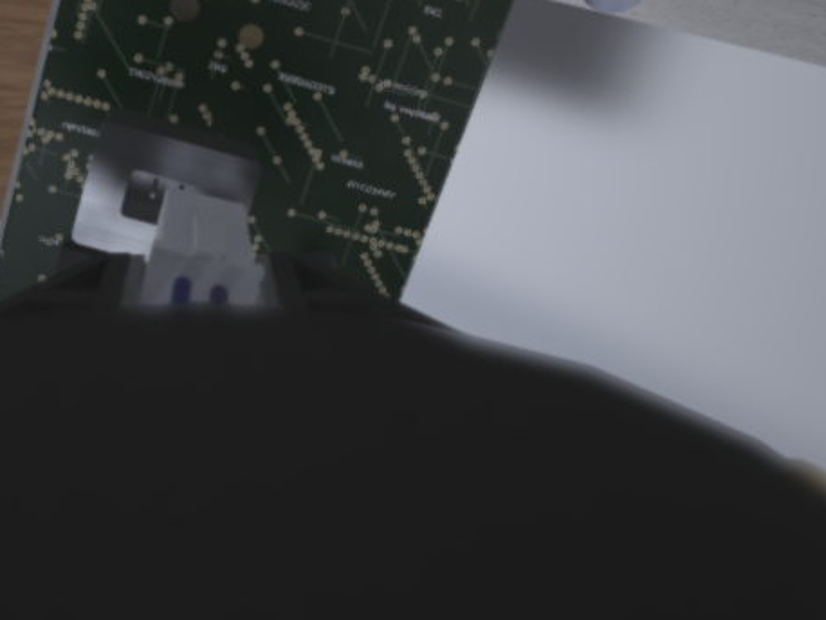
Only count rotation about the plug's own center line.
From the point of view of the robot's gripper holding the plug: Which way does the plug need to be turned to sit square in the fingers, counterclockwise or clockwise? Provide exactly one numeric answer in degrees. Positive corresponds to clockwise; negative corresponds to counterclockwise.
-14
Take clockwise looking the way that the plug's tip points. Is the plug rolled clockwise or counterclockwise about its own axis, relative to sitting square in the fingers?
clockwise
